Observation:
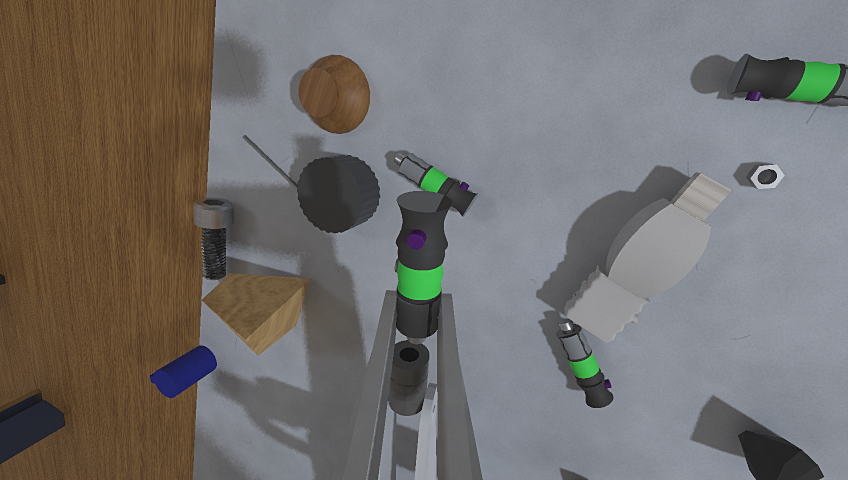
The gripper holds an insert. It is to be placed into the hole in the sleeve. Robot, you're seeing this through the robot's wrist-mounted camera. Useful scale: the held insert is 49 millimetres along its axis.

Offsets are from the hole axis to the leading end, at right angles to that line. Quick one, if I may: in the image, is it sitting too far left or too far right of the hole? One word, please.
right
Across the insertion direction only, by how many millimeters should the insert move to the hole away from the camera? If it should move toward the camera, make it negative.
+2.7 mm
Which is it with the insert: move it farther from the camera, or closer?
Move it farther from the camera, 2.7 mm.
